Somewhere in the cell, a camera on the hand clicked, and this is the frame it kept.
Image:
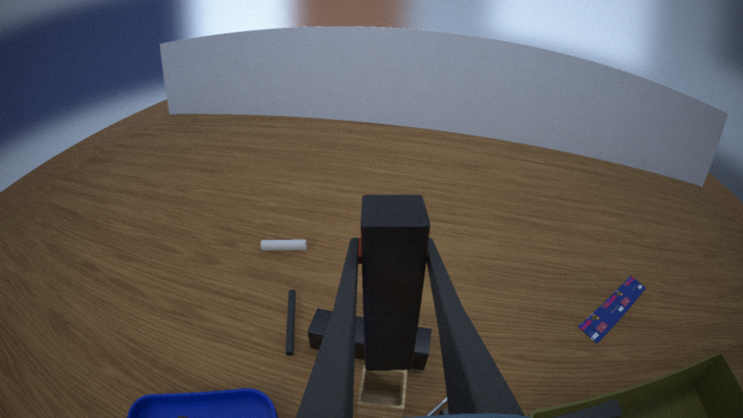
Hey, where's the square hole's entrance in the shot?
[383, 386]
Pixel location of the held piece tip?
[387, 352]
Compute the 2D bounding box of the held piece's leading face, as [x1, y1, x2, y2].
[364, 334, 412, 370]
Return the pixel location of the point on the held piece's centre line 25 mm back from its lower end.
[389, 326]
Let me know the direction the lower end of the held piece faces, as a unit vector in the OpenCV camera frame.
[0.00, 0.87, 0.49]
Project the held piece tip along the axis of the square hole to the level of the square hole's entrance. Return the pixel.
[383, 381]
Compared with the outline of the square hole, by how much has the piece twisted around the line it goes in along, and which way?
Anticlockwise, 7°.
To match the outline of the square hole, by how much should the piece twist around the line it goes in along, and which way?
Clockwise, 7°.
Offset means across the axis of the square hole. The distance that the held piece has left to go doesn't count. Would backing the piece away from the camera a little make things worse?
Yes
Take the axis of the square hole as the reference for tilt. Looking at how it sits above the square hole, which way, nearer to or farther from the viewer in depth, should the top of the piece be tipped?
Toward the viewer
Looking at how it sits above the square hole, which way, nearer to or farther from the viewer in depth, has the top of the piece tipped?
Away from the viewer
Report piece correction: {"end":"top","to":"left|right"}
{"end":"top","to":"right"}
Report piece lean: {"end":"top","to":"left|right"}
{"end":"top","to":"left"}
